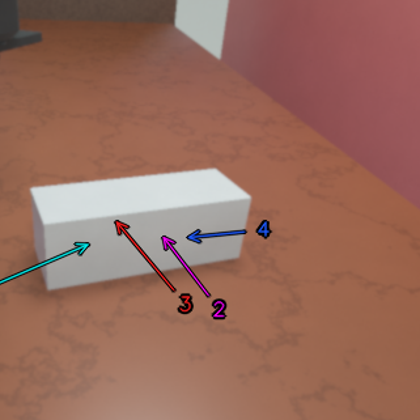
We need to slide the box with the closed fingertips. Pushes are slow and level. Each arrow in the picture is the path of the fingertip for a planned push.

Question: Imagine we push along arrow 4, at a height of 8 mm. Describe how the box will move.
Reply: It slides along with almost no turn.
